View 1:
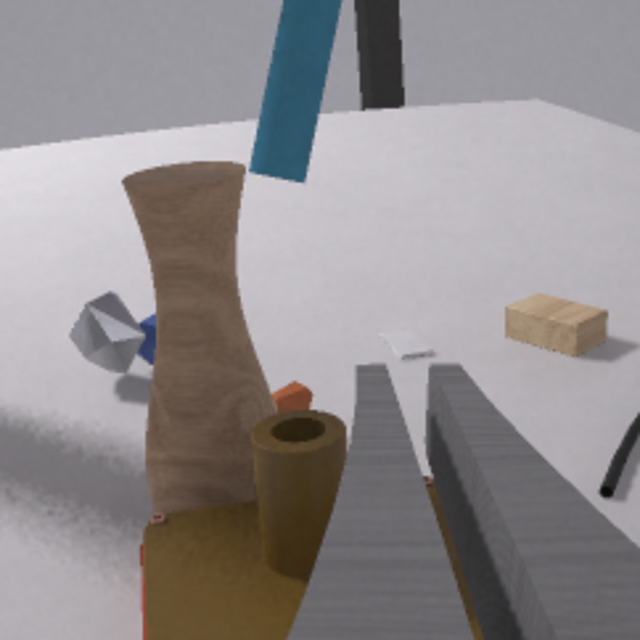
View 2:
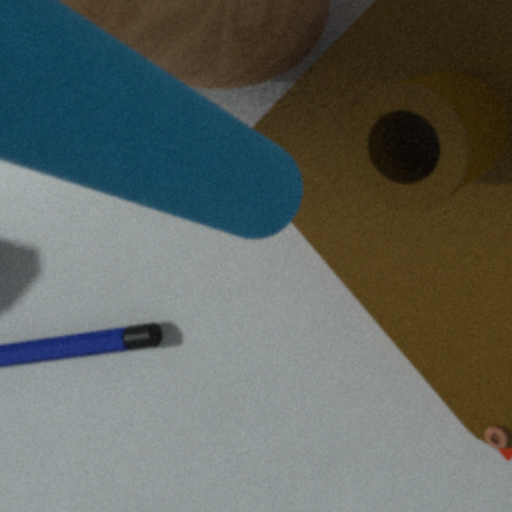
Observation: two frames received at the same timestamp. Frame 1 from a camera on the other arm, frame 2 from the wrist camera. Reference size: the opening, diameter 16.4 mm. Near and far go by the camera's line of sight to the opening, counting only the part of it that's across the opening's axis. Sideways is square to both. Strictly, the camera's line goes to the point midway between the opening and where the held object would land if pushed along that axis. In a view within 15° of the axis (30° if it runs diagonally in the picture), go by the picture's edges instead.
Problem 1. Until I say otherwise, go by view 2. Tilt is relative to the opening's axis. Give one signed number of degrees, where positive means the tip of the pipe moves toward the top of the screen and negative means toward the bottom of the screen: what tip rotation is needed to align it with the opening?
13
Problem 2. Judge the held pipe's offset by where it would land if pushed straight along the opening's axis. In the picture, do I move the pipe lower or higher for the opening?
Move it lower in the picture.
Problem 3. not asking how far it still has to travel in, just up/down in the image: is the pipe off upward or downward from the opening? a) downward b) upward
b
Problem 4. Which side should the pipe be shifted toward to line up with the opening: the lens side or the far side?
the lens side
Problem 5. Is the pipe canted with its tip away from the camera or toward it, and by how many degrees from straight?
Tip away from the camera, 14°
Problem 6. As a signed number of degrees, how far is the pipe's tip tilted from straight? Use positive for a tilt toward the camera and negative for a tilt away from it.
-14°
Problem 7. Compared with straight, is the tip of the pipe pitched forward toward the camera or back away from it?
The tip is pitched back away from the camera.
